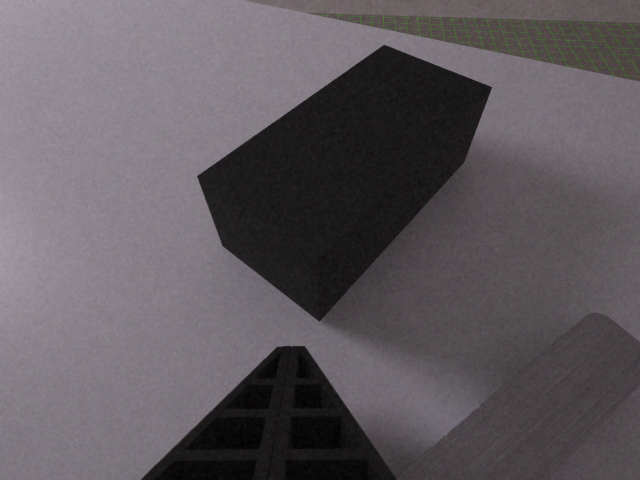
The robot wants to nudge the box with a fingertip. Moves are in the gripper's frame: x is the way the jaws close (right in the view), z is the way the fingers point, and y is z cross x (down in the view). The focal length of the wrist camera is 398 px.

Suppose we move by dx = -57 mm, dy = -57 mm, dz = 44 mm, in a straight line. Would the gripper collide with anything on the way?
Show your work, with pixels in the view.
Path of the gripper's tip: [291, 365] to [142, 166]
Height above the table: 13 mm to 32 mm
Nothing is in the way.
Answer: No.

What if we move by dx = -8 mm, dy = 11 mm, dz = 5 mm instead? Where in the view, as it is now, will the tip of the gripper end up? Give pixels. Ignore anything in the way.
[270, 387]
